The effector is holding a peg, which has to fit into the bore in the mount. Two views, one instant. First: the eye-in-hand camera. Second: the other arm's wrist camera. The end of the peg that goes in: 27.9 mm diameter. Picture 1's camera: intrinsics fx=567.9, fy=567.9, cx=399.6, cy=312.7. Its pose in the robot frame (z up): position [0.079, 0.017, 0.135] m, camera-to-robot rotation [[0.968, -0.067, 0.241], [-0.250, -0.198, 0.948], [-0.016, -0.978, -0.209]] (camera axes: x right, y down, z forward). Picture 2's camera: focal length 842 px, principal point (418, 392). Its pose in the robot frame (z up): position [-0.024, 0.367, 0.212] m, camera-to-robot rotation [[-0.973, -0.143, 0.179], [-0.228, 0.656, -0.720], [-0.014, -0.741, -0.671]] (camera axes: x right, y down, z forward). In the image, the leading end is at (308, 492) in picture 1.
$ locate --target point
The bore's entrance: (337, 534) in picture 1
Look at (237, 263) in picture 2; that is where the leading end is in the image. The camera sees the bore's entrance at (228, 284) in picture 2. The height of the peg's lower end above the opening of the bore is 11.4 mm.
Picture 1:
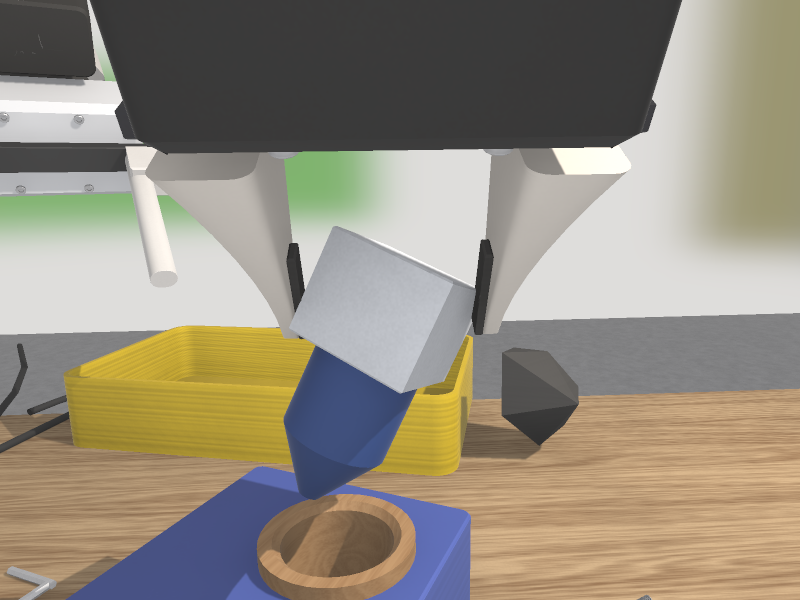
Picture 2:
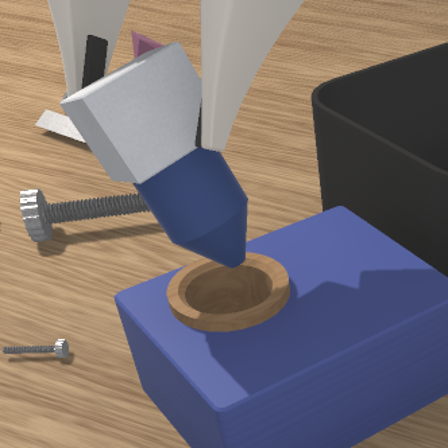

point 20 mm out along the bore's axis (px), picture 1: (334, 464)
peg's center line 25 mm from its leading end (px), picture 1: (347, 408)
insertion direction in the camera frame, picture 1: [0.02, 0.98, 0.21]
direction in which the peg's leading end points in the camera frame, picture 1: [-0.42, 0.90, 0.13]
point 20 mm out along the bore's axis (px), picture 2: (218, 233)
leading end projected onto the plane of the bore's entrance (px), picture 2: (242, 291)
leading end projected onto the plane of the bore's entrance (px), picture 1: (310, 532)
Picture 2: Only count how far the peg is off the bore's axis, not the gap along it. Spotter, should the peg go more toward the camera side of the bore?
No
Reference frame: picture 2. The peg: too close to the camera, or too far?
Too close
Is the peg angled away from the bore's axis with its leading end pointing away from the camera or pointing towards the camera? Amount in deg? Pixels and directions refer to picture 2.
15° towards
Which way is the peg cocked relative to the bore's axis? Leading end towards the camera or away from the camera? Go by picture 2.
towards
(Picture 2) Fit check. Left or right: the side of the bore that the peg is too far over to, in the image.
Right
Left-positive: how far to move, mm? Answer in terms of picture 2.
4.3 mm
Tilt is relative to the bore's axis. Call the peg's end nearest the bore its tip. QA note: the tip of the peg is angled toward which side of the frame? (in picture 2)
Right
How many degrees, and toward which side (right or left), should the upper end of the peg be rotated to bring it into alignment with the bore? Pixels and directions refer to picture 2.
21° to the right
